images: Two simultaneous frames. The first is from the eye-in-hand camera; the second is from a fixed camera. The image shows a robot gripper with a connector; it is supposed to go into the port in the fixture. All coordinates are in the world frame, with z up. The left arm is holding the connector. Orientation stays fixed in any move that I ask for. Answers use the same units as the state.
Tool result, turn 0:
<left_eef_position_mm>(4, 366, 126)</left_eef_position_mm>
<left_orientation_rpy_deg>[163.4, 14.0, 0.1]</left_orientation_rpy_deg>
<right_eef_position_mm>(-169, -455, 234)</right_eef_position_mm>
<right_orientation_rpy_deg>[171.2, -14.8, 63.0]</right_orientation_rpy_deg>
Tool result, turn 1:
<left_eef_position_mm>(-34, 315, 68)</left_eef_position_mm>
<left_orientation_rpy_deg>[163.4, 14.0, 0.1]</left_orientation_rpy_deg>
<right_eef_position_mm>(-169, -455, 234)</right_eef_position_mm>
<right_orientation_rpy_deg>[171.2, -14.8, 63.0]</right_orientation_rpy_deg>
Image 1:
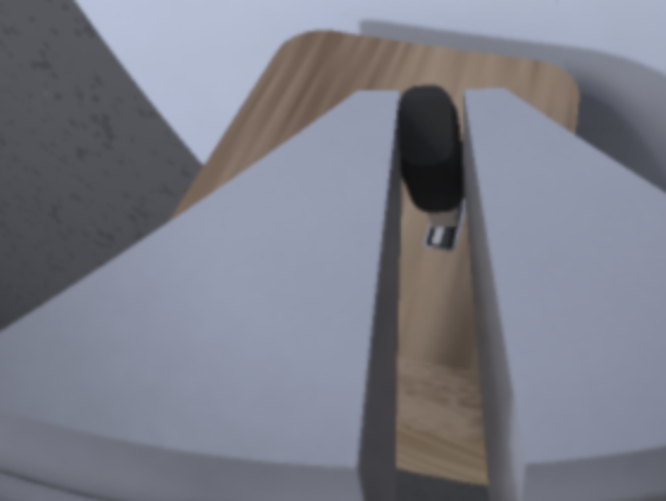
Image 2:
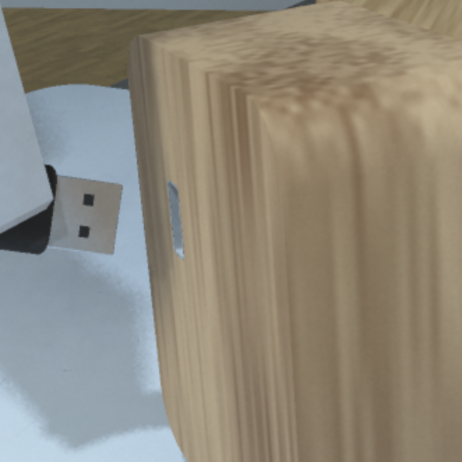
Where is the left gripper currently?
(-34, 315, 68)
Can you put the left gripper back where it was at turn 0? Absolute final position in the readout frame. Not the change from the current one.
(4, 366, 126)
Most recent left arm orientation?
[163.4, 14.0, 0.1]
